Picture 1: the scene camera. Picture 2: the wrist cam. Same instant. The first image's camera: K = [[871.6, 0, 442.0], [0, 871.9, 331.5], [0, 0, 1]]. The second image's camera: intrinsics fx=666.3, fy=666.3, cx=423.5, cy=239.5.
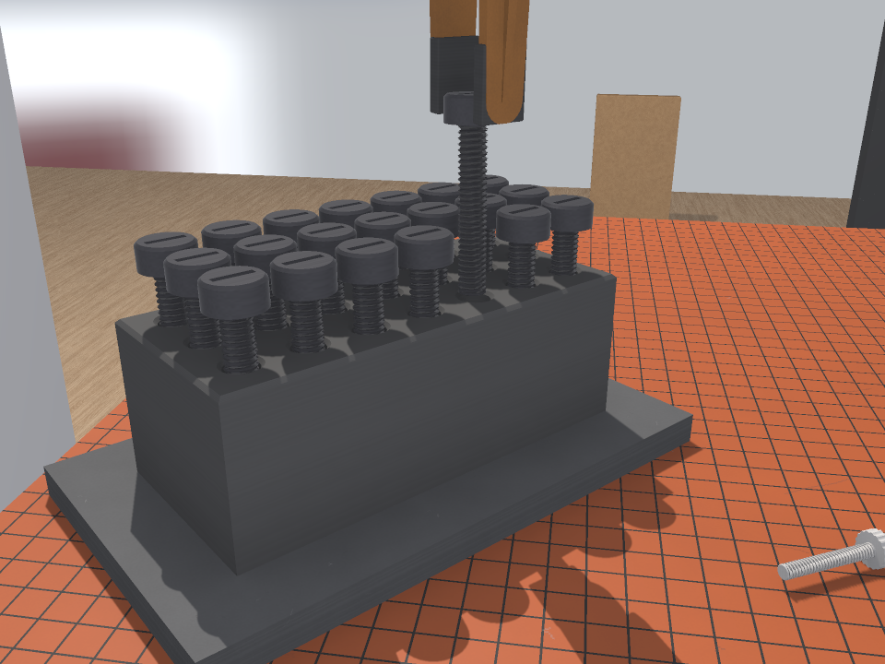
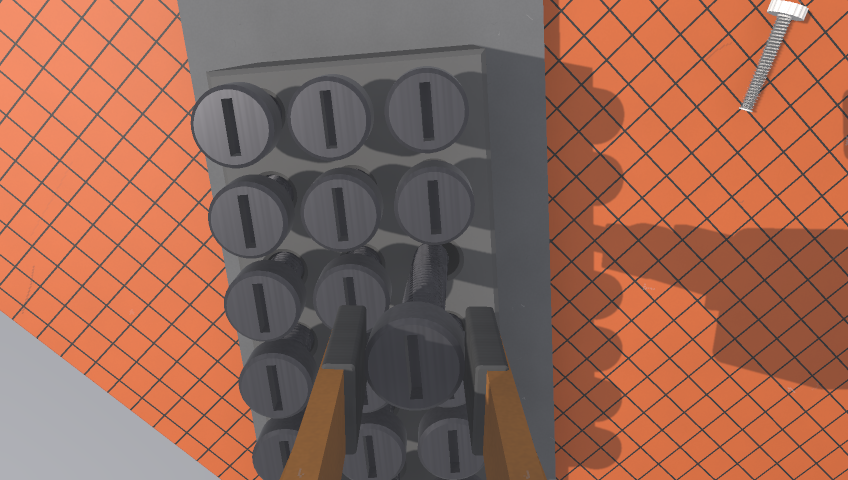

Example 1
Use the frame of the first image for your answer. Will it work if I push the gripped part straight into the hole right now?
No. Swing the gripped part's rear end 3° to the near side, pivoting on its tip. Shift the gripped part 1.1 mm right and 2.9 mm to the near side. Then push it straight in.
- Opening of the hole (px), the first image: (474, 295)
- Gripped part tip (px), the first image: (472, 292)
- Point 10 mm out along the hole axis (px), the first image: (475, 272)
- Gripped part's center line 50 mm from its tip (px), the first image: (472, 171)
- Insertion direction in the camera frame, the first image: [0.00, 0.92, 0.38]
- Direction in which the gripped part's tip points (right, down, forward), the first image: [0.01, 0.94, 0.34]
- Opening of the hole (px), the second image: (440, 260)
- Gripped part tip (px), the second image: (431, 257)
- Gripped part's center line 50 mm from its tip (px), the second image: (421, 315)
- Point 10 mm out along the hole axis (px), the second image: (440, 270)
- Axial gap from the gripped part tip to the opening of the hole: 0.4 mm
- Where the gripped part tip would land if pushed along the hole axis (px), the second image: (431, 257)
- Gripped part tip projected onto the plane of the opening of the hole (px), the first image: (472, 293)
